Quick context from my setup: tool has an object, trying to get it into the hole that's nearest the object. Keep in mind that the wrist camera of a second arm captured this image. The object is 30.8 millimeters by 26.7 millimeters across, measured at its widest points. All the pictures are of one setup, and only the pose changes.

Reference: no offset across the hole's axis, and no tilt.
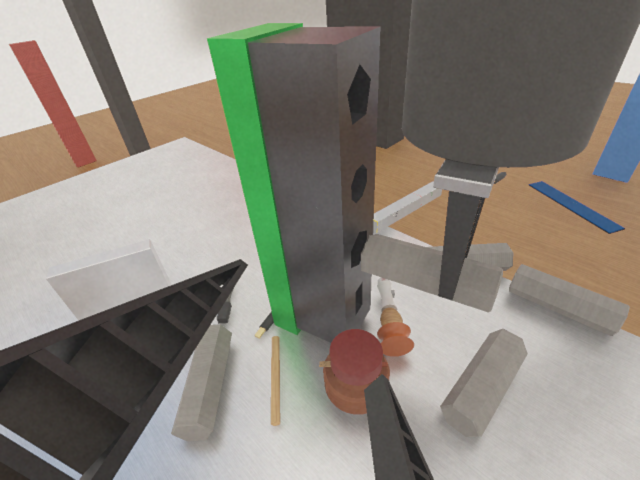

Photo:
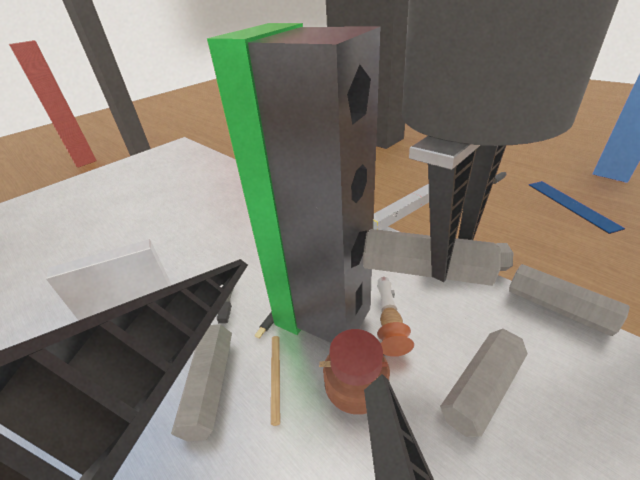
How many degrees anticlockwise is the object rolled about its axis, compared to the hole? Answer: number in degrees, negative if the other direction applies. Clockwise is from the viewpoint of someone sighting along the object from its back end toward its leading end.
0.9

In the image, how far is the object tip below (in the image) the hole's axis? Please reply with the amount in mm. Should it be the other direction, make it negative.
-2.1

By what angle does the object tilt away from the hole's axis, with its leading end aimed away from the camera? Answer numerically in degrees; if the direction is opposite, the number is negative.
-12.5

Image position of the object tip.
(366, 247)

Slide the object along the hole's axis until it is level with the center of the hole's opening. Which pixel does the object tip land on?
(359, 246)

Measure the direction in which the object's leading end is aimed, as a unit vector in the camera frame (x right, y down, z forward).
[-0.97, -0.12, 0.22]

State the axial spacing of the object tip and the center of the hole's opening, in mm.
5.3

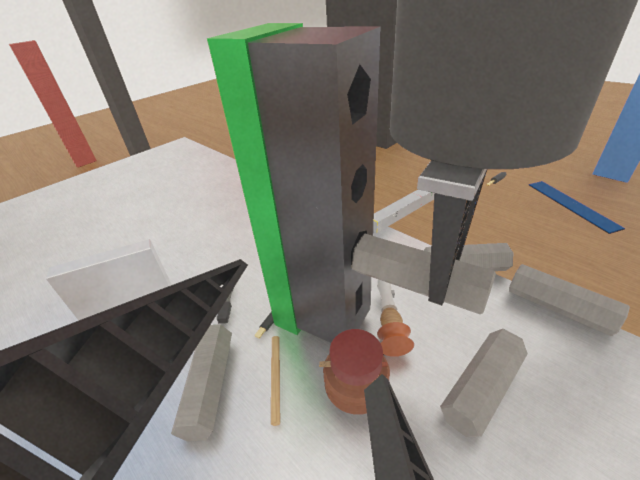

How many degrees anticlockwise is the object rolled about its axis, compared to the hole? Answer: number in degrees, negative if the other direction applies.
-20.5

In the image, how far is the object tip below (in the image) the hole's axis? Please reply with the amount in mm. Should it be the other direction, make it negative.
2.7

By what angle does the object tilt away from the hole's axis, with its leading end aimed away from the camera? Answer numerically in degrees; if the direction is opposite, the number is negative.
0.6

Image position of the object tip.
(359, 253)

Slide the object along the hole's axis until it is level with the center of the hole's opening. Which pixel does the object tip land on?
(355, 251)

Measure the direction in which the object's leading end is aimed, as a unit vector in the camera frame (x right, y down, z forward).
[-0.86, -0.27, 0.44]

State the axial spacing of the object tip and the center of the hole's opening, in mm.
3.2

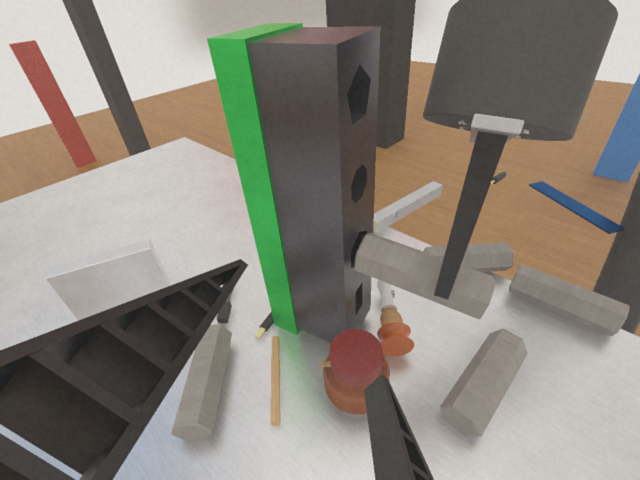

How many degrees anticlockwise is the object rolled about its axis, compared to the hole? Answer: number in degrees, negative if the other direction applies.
-2.0

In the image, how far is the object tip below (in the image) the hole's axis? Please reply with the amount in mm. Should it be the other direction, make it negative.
0.7

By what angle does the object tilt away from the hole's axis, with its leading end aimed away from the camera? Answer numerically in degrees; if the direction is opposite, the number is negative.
-7.1

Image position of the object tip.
(361, 250)

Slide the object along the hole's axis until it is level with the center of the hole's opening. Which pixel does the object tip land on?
(356, 249)

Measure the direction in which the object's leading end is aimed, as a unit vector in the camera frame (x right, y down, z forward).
[-0.89, -0.34, 0.31]

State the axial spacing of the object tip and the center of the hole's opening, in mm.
4.3
